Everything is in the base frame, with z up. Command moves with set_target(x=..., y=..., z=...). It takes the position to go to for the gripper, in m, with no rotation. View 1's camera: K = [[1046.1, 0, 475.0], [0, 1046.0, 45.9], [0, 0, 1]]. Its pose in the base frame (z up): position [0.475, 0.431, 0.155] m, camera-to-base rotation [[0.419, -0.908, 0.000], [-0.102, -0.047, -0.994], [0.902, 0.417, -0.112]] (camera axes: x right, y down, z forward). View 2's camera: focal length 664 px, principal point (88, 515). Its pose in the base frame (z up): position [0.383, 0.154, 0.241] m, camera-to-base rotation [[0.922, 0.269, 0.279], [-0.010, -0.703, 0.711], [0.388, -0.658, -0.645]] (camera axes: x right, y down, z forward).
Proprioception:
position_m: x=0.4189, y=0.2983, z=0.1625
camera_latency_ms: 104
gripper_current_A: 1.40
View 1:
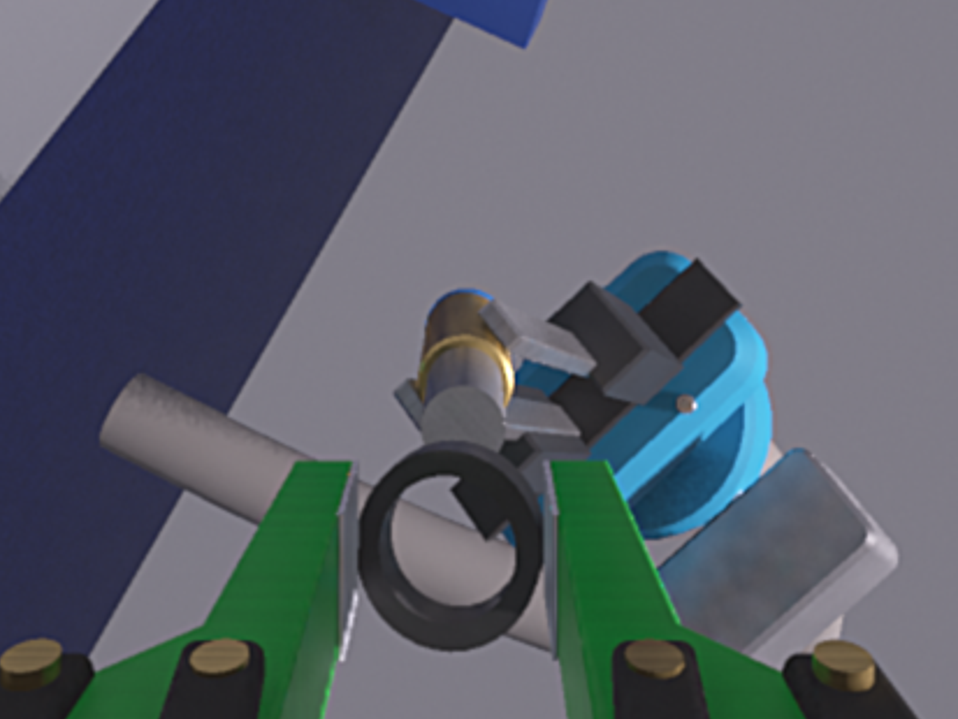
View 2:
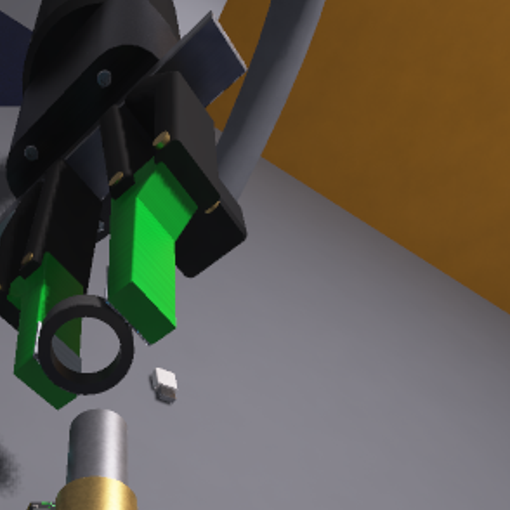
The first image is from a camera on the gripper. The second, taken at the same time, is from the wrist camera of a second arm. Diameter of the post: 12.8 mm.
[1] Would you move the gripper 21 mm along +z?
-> set_target(x=0.4189, y=0.2983, z=0.1835)

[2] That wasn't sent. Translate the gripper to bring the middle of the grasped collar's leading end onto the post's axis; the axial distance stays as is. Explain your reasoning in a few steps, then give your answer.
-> Now at x=0.4189, y=0.2983, z=0.1625
Move by x=0.0047, y=0.0002, z=-0.0015
x: 0.4189 + 0.0047 = 0.4236
y: 0.2983 + 0.0002 = 0.2985
z: 0.1625 - 0.0015 = 0.1610
Answer: set_target(x=0.4236, y=0.2985, z=0.1610)
